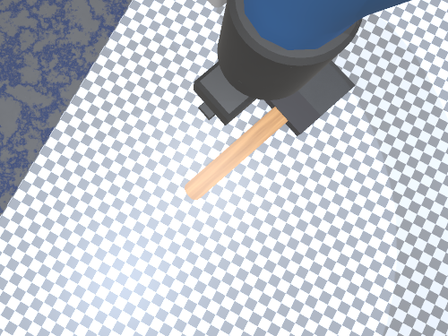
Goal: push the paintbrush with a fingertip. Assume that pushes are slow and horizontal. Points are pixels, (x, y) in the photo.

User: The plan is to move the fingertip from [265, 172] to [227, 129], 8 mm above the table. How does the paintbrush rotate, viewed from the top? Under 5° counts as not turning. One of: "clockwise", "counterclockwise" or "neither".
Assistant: clockwise
